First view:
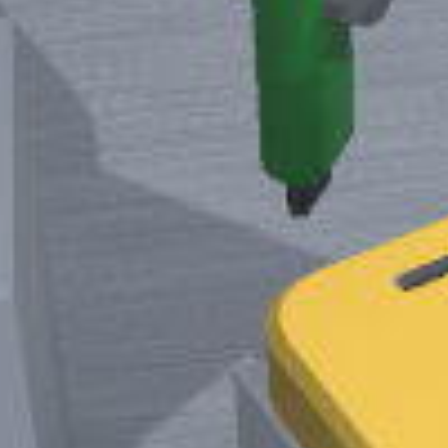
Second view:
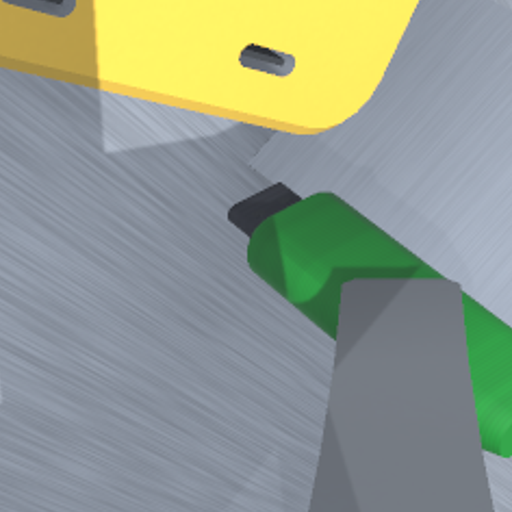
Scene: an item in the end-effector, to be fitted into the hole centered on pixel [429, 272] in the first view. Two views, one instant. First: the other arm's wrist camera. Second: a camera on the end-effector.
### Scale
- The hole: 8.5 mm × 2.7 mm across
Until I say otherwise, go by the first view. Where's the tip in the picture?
[310, 195]

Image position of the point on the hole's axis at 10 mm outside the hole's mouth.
[429, 205]

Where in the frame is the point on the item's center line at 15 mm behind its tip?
[306, 93]

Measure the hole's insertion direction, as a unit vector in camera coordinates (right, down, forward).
[-0.04, 0.61, 0.79]

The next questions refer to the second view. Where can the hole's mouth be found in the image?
[267, 60]

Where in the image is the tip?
[255, 201]

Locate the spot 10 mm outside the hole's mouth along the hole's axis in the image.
[324, 100]

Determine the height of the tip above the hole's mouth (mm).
1

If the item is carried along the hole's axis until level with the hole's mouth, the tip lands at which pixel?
[247, 195]

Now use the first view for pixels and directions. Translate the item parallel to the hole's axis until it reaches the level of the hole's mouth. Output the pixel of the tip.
[310, 205]

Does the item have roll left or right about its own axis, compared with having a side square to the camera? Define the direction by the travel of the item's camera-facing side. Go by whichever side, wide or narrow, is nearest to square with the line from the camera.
left

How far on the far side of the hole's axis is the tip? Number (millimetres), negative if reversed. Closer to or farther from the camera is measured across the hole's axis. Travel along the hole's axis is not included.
11

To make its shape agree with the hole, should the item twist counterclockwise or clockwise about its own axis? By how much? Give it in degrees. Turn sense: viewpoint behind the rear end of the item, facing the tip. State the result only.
35 degrees clockwise

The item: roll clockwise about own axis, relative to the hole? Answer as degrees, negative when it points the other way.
-35

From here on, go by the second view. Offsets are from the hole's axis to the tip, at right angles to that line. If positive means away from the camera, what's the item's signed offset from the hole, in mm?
+11 mm

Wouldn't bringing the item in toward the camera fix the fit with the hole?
Yes
